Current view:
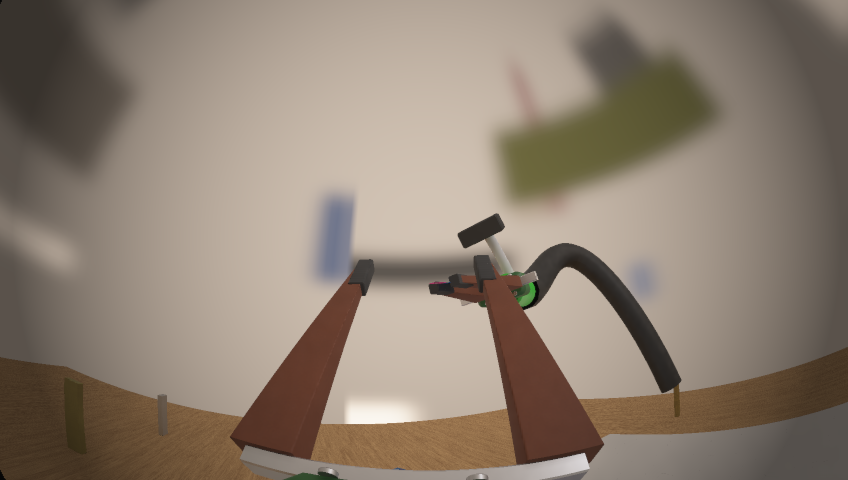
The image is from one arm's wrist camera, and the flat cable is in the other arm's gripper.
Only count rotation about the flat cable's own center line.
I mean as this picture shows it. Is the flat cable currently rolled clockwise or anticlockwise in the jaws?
Clockwise
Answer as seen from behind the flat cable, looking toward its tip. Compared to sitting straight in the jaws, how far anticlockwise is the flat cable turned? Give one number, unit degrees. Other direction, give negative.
15
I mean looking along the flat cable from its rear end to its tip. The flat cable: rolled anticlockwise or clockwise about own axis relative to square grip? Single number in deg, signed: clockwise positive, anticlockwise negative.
-15
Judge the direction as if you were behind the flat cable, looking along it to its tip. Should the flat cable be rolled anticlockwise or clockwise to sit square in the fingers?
Clockwise
